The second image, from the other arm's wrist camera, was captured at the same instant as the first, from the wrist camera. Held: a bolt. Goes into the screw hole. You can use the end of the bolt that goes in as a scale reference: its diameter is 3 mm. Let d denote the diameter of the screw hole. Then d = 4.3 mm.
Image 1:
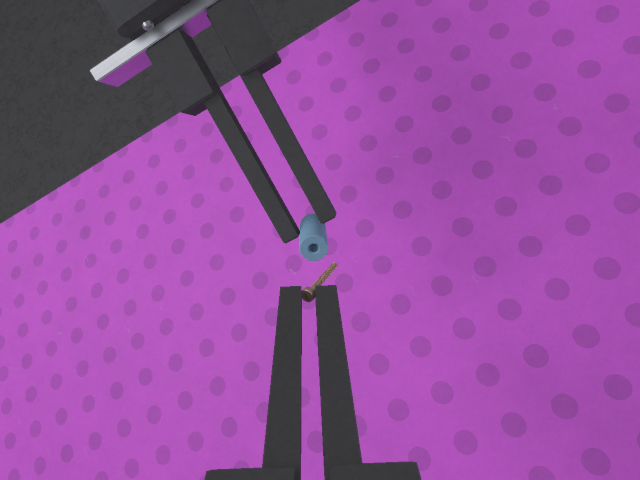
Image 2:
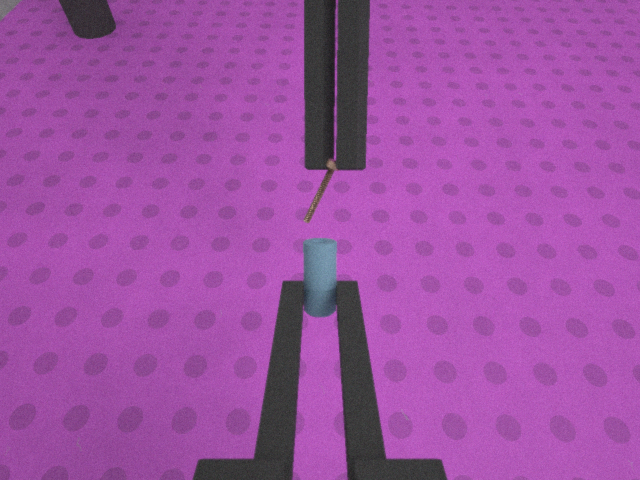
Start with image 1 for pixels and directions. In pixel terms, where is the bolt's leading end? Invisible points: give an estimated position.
(334, 264)
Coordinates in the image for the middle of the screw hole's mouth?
(313, 248)
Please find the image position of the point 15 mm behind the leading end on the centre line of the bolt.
(320, 281)
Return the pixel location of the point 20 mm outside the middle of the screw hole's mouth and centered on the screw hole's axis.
(314, 269)
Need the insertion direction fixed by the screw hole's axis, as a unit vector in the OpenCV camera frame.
[-0.03, -0.41, 0.91]
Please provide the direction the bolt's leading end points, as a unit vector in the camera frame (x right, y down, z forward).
[0.43, -0.40, 0.81]
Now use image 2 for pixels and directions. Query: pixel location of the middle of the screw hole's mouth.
(320, 241)
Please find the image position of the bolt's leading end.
(306, 221)
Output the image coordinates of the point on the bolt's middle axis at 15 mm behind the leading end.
(321, 189)
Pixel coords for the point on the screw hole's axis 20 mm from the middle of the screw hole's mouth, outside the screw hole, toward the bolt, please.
(320, 189)
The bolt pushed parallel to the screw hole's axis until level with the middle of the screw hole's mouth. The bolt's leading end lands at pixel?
(306, 236)
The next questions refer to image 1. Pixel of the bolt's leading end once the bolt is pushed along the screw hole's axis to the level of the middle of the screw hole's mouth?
(334, 258)
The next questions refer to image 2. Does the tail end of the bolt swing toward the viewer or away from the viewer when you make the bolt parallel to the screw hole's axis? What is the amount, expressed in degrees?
13° away
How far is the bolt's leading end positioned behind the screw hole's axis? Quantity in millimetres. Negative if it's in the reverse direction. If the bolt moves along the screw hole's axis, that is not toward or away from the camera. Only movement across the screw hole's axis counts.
+9
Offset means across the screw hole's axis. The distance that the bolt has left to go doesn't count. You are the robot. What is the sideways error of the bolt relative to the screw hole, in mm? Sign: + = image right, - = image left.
-5 mm
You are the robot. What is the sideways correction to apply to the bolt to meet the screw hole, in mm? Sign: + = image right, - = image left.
+5 mm
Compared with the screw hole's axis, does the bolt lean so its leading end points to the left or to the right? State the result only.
Left
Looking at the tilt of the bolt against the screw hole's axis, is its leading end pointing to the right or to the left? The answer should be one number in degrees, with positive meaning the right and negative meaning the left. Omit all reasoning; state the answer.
-25
